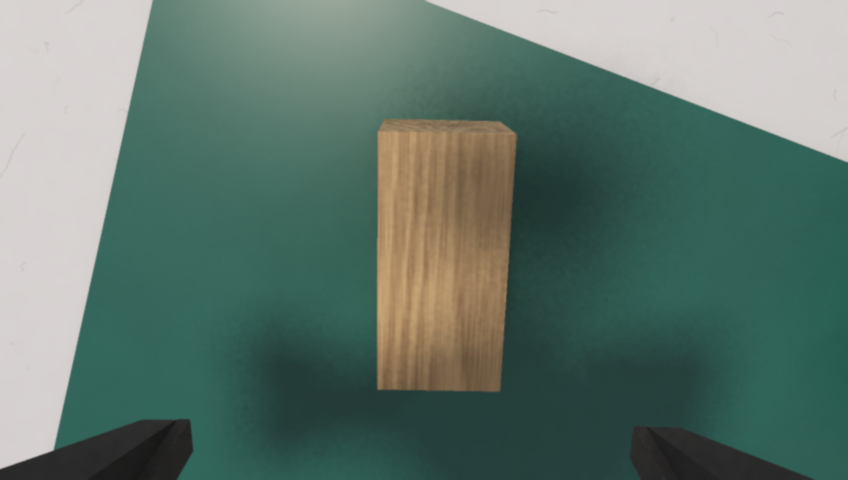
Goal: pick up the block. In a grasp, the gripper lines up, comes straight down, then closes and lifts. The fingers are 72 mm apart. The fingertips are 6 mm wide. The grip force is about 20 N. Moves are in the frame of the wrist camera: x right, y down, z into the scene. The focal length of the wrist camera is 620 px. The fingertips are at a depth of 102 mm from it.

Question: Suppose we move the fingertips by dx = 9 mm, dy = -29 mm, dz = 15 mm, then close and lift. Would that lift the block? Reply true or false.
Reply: false

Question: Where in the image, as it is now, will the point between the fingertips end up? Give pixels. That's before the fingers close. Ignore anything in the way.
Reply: (459, 260)

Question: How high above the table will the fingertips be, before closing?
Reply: 34 mm

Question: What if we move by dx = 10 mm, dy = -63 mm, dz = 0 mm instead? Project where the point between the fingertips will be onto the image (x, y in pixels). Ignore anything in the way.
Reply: (476, 53)

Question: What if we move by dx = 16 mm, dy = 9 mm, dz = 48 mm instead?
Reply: (484, 410)

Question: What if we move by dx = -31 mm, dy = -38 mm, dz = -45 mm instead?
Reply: (62, 178)

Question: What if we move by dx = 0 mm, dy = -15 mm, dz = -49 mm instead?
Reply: (401, 449)
